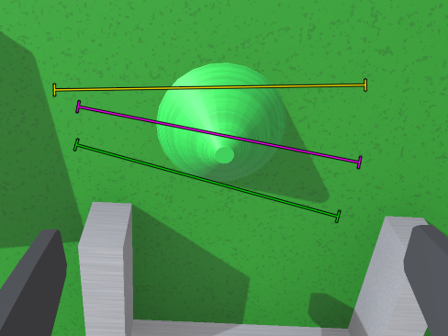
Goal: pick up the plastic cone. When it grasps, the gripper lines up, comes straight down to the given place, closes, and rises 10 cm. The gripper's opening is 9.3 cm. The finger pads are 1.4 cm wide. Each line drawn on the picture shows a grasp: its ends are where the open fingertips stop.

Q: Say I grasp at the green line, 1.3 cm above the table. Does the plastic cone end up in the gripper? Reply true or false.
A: false
